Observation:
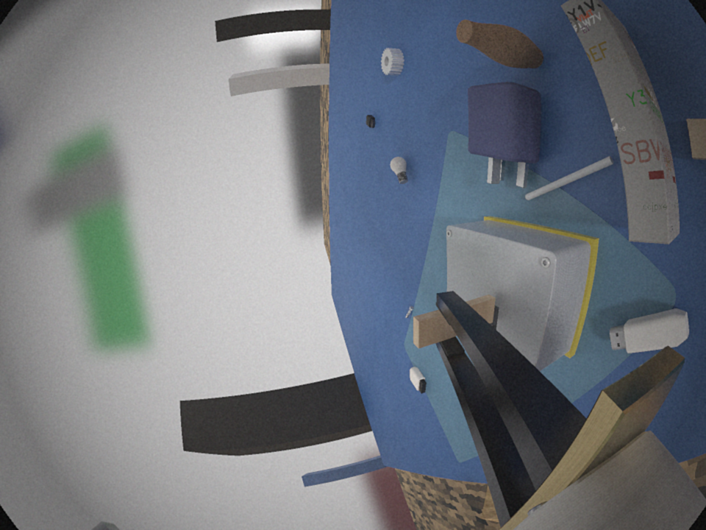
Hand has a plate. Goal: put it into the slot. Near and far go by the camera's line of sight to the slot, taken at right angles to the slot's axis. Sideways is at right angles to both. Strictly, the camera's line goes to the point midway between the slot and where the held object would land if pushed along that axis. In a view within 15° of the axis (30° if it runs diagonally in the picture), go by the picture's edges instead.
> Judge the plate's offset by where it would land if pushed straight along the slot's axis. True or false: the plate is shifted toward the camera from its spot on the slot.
True
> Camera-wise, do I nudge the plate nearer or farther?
farther
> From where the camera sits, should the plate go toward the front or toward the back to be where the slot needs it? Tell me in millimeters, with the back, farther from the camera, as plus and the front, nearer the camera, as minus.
+4.7 mm
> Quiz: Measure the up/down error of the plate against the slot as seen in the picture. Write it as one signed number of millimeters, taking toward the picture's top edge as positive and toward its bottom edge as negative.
+6.1 mm
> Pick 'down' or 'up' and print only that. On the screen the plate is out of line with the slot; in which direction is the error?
up
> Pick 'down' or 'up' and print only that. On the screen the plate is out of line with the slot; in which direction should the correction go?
down
